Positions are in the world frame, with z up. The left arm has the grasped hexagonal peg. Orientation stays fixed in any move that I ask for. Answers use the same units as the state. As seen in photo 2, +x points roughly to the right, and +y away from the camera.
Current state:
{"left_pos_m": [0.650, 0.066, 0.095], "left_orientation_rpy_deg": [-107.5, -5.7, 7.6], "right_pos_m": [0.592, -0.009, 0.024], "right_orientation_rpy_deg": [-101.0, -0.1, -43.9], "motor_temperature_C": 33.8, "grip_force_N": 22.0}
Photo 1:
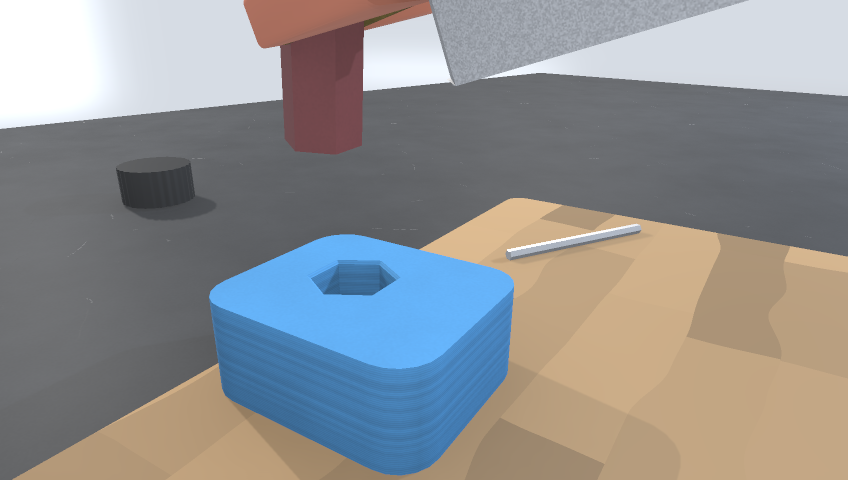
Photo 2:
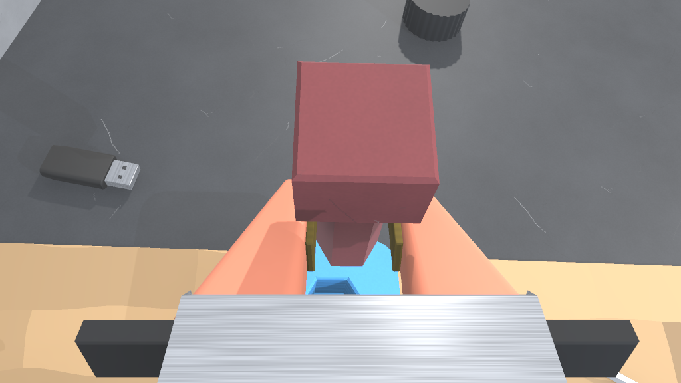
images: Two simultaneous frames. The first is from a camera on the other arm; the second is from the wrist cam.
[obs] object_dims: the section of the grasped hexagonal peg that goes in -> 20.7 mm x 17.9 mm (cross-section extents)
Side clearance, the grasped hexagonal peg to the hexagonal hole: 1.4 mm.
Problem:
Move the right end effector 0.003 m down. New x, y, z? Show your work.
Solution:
Now at [0.592, -0.009, 0.024]
Move by [0.000, 0.000, -0.003]
x: 0.592 + 0.000 = 0.592
y: -0.009 + 0.000 = -0.009
z: 0.024 - 0.003 = 0.021
Answer: [0.592, -0.009, 0.021]
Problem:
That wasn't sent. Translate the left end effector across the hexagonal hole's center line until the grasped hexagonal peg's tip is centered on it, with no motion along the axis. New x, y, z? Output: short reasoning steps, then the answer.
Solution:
Now at [0.650, 0.066, 0.095]
Move by [0.000, -0.010, 0.000]
x: 0.650 + 0.000 = 0.650
y: 0.066 - 0.010 = 0.056
z: 0.095 + 0.000 = 0.095
Answer: [0.650, 0.056, 0.095]
